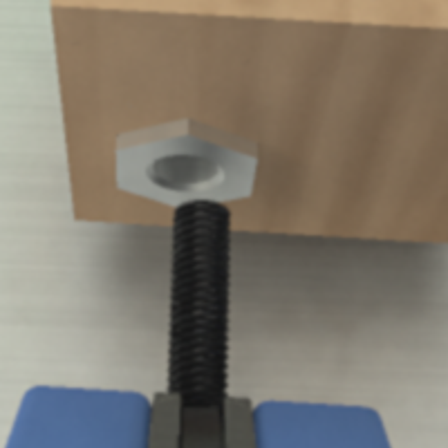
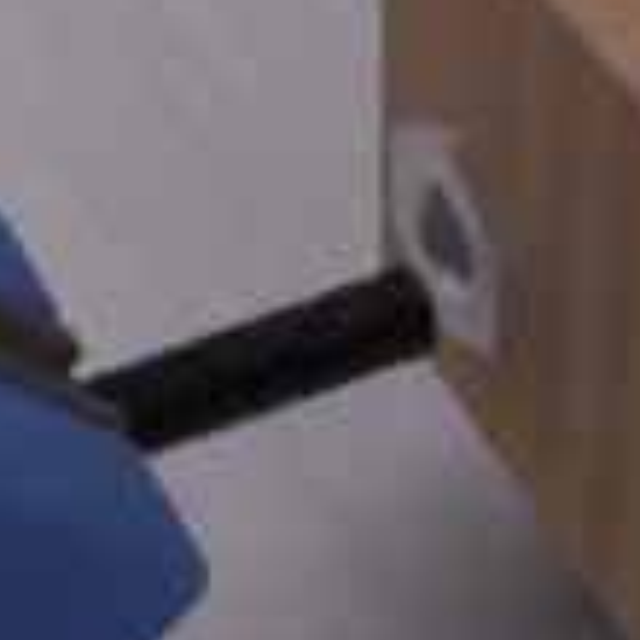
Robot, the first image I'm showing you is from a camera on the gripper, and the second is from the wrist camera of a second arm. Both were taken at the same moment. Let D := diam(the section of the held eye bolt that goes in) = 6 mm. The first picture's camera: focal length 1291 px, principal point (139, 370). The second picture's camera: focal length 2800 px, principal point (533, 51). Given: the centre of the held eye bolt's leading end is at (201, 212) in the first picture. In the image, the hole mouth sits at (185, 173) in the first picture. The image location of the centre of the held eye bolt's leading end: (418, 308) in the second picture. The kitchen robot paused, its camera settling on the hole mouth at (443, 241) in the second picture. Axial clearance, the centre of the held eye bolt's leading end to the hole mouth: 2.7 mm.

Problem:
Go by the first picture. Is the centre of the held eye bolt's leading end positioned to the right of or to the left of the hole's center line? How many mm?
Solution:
right, 1.9 mm

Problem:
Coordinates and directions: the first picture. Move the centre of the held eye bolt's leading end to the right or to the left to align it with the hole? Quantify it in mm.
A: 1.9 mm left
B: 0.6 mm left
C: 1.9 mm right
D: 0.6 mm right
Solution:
A

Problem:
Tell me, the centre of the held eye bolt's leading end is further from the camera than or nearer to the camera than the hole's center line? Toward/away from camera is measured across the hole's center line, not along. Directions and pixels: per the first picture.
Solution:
further

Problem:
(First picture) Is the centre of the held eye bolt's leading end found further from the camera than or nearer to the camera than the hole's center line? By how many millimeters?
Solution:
further, 2.8 mm

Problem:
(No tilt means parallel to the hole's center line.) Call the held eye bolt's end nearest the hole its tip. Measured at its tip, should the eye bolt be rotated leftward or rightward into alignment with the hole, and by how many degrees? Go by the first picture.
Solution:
Rightward, 2°

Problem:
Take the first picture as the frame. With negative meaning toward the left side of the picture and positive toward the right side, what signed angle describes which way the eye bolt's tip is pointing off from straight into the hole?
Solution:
-2°

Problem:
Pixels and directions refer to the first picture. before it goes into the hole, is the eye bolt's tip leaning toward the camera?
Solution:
no

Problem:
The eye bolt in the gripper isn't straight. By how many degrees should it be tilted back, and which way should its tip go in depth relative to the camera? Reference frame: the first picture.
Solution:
2°, tip toward the camera
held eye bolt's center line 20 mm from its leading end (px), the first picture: (197, 399)
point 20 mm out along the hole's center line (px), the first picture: (173, 363)
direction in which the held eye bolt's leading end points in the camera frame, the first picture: [0.04, -0.94, 0.35]
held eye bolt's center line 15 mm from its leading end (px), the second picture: (194, 390)
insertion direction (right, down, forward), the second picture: [0.87, -0.29, 0.39]
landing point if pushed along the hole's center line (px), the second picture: (457, 294)
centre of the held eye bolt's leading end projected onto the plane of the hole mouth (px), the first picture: (203, 188)
